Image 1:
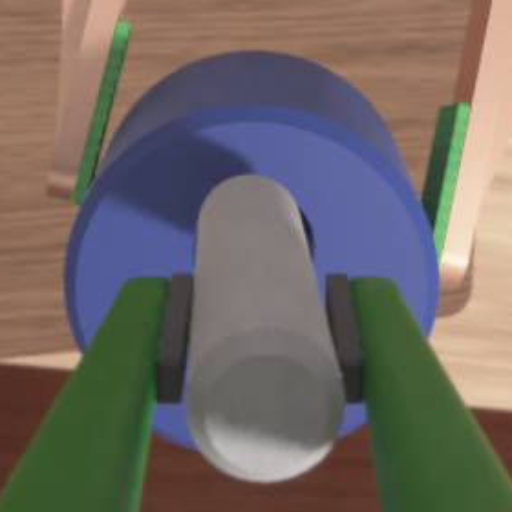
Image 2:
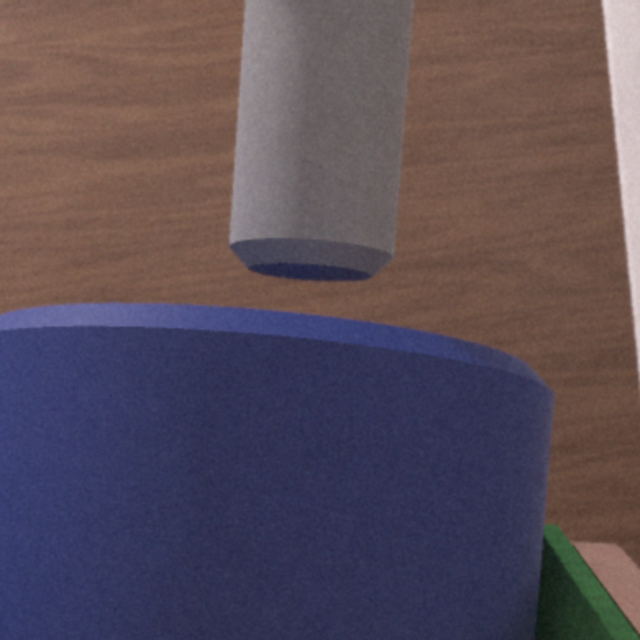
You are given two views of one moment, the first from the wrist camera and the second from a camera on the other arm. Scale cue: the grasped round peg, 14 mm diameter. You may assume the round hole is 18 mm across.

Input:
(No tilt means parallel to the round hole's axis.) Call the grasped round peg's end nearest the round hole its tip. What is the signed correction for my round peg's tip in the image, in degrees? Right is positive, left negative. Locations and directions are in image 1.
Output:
1.9°
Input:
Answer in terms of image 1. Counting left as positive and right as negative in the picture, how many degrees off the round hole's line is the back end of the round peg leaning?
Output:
-1.9°
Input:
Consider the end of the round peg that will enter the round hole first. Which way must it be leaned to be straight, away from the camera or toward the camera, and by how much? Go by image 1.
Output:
Toward the camera, 4.7°
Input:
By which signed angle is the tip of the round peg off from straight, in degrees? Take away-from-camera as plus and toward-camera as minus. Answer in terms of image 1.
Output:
+4.7°
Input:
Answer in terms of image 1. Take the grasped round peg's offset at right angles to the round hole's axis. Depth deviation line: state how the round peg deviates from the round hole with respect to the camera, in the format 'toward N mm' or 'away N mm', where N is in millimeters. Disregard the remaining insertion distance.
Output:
toward 6.2 mm
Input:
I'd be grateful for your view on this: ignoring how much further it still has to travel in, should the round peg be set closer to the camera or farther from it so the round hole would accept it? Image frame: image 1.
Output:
farther
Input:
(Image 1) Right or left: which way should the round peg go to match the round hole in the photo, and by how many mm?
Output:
Right, 0.6 mm
